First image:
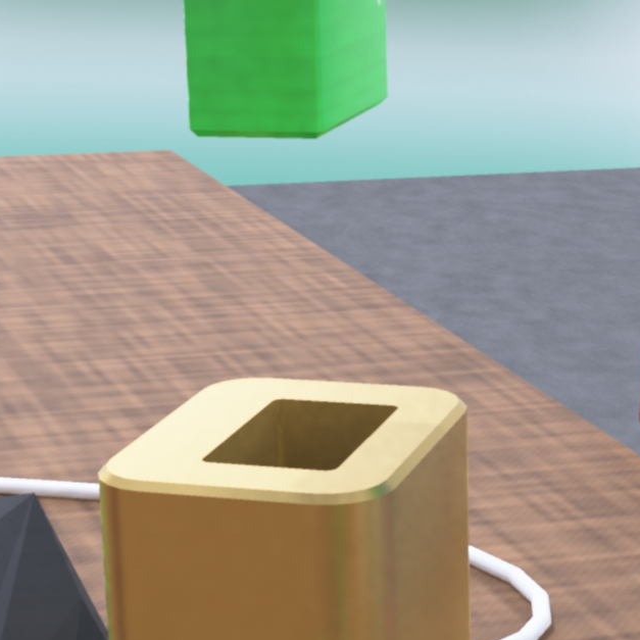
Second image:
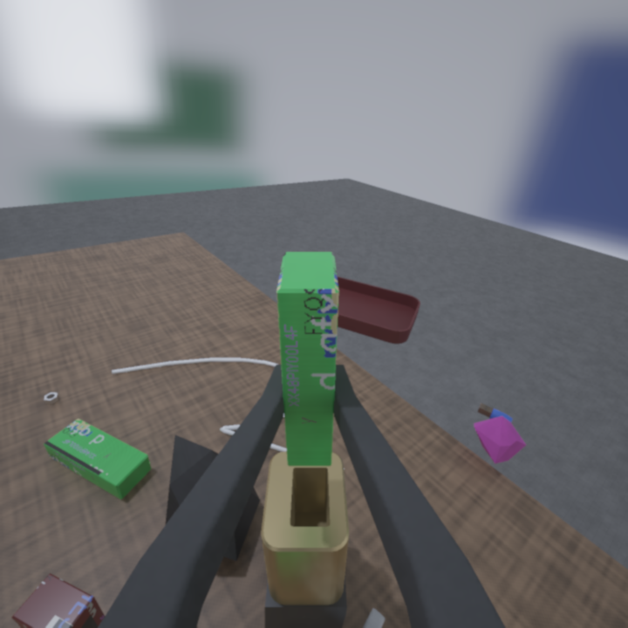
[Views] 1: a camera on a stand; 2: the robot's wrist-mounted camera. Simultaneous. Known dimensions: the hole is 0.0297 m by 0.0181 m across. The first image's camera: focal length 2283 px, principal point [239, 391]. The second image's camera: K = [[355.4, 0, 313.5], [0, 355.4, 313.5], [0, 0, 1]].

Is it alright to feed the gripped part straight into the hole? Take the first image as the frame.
Yes. It's lined up and straight, so push it straight in.

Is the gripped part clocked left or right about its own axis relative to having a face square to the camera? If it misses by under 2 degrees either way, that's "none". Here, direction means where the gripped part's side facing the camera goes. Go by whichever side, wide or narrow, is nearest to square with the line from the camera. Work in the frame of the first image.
Left

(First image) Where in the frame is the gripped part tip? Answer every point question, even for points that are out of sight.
[292, 119]

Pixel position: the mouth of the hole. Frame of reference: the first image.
[303, 432]

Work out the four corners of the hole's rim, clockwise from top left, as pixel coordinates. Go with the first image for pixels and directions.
[198, 461], [275, 398], [401, 405], [334, 471]

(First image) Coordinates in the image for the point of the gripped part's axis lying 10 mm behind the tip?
[289, 40]

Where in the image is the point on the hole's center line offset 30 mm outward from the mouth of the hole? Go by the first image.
[295, 207]

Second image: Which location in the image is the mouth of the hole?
[310, 494]

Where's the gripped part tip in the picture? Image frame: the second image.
[309, 437]

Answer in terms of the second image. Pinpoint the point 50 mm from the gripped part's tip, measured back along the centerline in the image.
[309, 340]

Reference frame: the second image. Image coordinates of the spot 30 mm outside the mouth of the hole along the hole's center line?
[309, 454]

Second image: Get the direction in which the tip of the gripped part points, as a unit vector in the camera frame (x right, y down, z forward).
[0.00, 0.85, 0.52]

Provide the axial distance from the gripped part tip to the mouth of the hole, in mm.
41.3 mm

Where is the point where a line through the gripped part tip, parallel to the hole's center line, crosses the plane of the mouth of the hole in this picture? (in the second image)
[310, 494]

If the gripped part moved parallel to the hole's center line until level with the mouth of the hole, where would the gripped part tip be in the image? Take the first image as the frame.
[303, 433]
